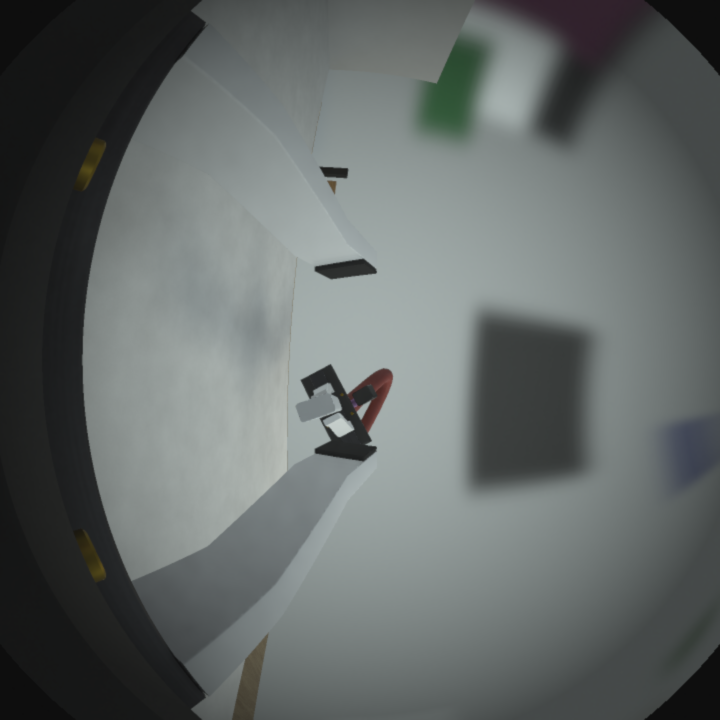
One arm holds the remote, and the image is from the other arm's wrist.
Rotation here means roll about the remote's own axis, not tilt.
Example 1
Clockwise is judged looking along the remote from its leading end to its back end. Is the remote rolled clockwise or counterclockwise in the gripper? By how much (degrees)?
clockwise, 8 degrees
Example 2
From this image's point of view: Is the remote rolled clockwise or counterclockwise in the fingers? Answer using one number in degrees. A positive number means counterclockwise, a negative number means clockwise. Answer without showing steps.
-8
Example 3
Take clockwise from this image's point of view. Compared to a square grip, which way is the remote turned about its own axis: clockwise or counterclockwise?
clockwise
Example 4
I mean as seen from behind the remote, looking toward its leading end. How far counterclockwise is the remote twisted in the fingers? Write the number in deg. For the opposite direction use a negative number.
8
